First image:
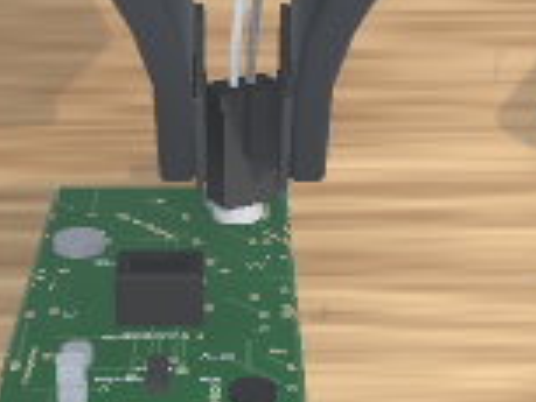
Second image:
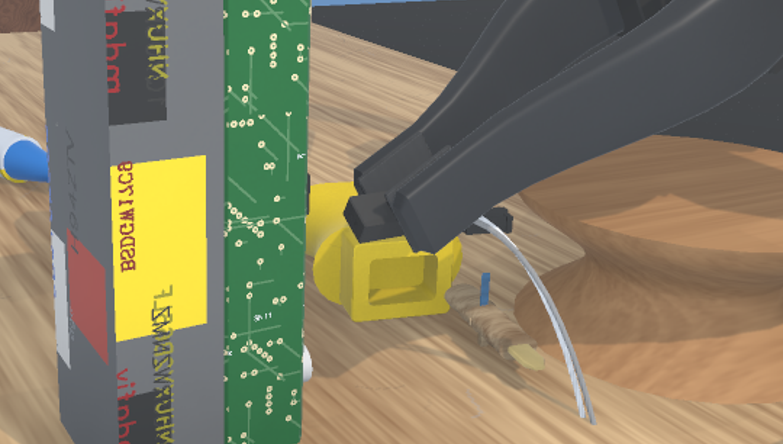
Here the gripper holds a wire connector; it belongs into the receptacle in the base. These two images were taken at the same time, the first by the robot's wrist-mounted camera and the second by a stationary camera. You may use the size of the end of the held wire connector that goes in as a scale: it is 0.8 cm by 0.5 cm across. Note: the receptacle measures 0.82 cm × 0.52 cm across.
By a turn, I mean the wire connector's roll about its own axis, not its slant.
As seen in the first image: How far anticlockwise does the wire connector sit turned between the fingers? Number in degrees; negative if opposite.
30
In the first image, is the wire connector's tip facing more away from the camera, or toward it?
Away
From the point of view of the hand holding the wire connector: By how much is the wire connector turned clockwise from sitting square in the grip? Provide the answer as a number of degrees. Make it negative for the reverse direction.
-30
